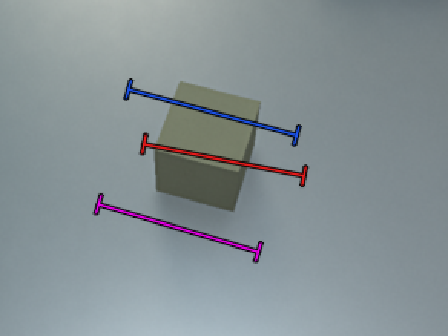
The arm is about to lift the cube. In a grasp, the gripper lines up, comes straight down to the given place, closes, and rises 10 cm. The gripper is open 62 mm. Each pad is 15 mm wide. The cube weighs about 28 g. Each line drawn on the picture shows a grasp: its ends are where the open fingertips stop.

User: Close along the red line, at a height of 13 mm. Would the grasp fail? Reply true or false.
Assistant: false
